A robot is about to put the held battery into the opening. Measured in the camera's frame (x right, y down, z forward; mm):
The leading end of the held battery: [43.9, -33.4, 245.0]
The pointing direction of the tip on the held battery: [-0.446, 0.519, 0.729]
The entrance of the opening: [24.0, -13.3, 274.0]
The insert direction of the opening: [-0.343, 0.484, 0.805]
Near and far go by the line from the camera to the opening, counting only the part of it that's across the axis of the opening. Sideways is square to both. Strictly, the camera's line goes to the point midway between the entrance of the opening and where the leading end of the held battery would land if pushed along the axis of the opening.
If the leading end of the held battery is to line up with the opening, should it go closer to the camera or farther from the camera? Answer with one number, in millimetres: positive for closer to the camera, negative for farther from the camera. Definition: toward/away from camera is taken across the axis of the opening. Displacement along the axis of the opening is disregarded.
+6

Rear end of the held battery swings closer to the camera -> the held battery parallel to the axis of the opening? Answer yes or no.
Yes

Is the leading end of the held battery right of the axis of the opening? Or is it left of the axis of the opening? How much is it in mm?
4 mm right

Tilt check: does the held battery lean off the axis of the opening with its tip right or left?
Left
